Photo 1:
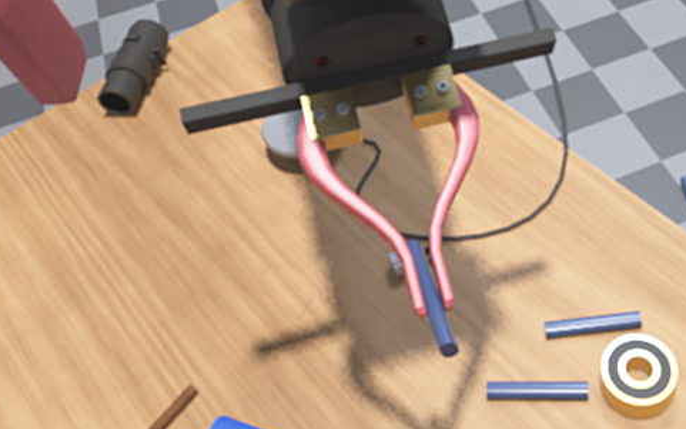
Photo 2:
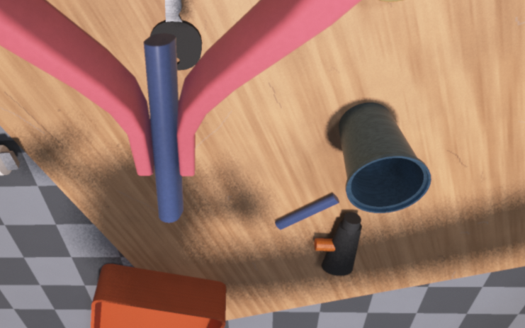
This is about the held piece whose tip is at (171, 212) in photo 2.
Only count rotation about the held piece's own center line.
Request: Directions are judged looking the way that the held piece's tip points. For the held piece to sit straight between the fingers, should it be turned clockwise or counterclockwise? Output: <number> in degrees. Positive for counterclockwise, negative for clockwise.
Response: 19
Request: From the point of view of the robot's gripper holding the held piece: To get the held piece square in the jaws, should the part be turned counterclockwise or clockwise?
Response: Counterclockwise
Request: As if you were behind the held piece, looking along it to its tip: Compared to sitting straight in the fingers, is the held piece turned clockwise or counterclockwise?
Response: Clockwise
